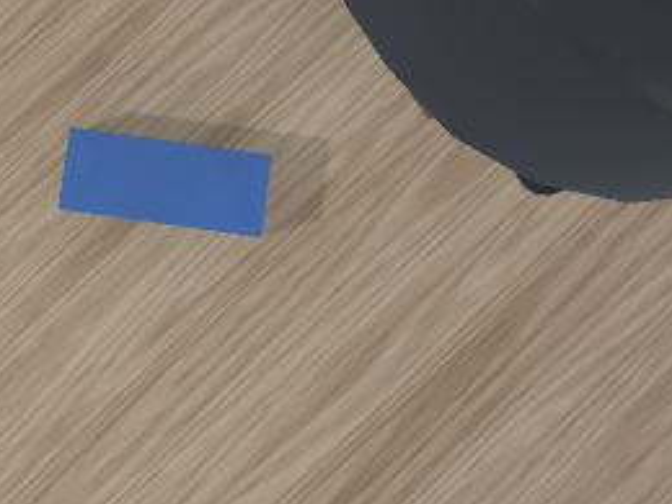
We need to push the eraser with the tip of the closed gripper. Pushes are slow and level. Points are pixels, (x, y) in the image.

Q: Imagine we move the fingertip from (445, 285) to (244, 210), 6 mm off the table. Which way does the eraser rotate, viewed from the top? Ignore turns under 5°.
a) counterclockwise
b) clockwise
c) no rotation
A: c
